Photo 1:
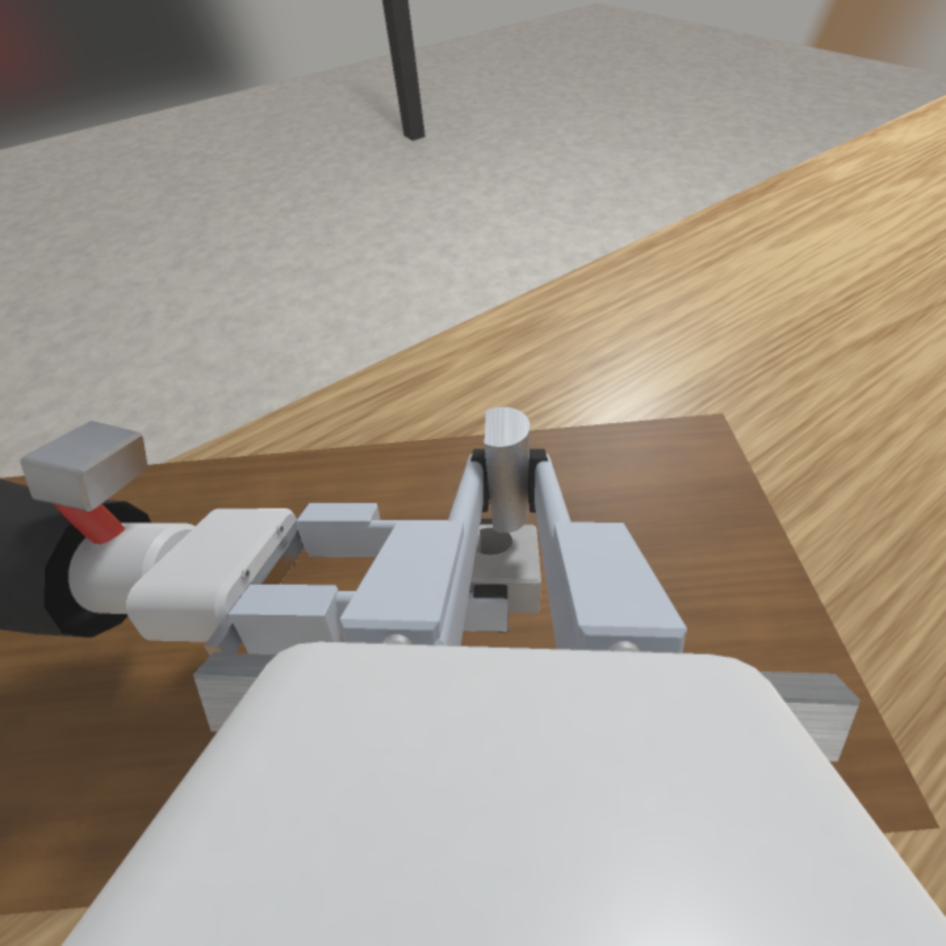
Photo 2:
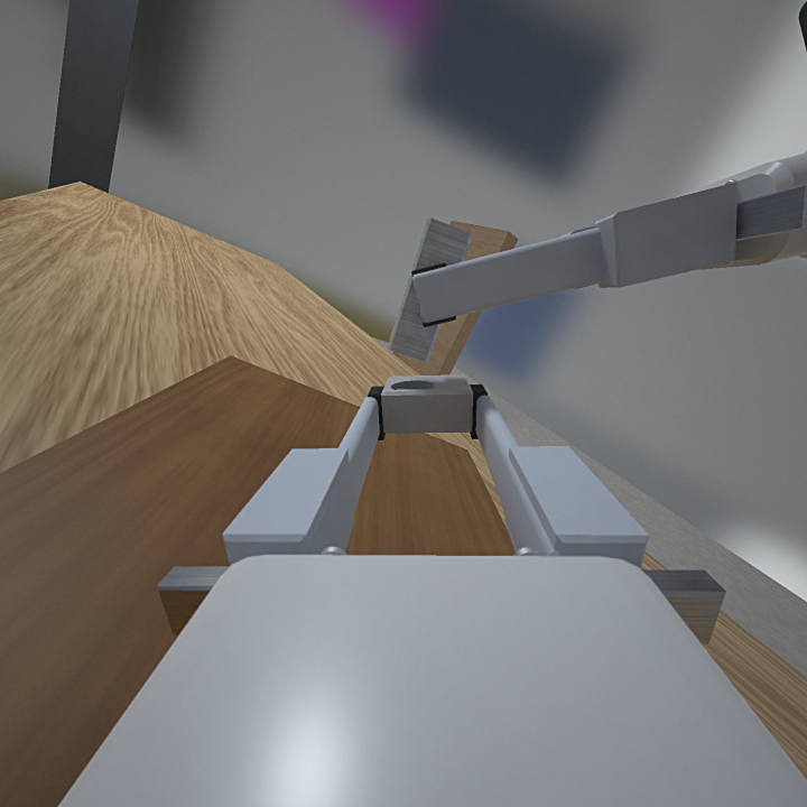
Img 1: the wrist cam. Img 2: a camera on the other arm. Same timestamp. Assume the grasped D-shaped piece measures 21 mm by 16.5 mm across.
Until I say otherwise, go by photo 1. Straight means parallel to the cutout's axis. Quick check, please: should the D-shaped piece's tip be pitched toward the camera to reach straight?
Yes
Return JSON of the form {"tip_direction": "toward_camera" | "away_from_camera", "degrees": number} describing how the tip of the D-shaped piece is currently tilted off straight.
{"tip_direction": "away_from_camera", "degrees": 20}
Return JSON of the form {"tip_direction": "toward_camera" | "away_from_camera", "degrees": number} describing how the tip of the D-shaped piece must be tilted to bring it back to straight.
{"tip_direction": "toward_camera", "degrees": 20}
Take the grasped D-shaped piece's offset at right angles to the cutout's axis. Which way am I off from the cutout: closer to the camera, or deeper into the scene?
Deeper into the scene.
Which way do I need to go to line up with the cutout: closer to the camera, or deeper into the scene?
Closer to the camera.
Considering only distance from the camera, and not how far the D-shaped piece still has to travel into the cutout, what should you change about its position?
Move it closer to the camera
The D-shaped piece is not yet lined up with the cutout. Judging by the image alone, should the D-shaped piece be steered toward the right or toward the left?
Toward the left
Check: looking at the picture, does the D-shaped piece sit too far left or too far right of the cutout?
Too far right
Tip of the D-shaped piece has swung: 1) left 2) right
2
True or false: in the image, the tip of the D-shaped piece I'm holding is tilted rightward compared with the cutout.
True
